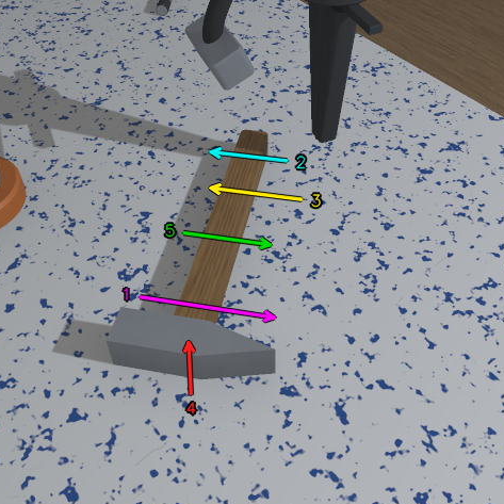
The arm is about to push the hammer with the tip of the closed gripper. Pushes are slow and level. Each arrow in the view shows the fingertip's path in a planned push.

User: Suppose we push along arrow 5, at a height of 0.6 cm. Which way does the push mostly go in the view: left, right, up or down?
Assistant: right

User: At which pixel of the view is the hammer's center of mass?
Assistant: (185, 329)

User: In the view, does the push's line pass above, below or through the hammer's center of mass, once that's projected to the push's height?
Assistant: Above it

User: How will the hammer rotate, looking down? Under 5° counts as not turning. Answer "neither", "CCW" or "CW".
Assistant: CW
